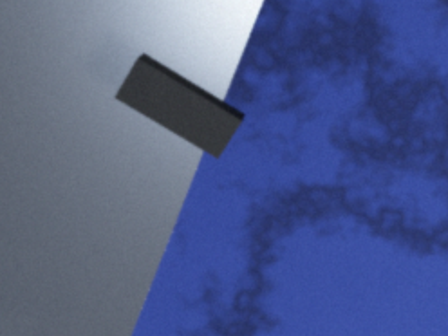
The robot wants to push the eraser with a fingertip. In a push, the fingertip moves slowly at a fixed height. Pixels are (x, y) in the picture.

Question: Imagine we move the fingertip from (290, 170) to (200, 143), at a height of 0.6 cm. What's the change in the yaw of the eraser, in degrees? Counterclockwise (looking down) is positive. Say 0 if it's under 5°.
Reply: -15
